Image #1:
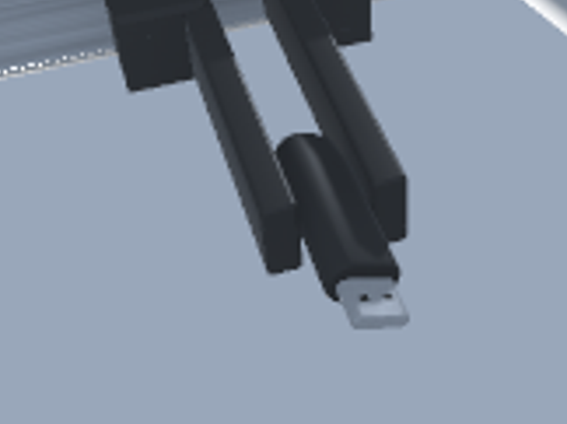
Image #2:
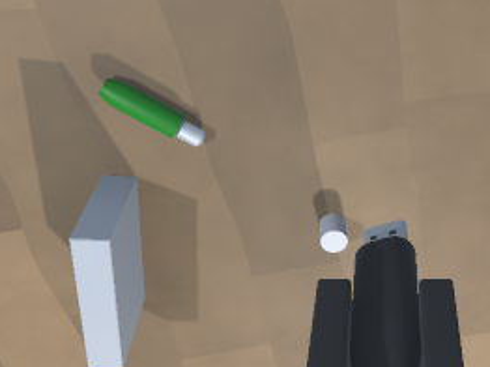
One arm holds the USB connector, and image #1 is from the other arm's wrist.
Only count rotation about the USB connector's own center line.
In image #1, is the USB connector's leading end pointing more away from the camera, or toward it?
Toward

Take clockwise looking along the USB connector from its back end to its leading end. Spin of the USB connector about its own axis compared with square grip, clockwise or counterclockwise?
Counterclockwise

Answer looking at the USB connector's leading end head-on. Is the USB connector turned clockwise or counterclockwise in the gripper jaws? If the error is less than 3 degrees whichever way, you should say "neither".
Clockwise

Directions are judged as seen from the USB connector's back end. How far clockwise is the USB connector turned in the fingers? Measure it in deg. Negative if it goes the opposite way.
-20

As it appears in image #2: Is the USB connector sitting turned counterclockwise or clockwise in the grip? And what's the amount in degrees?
Counterclockwise, 20 degrees
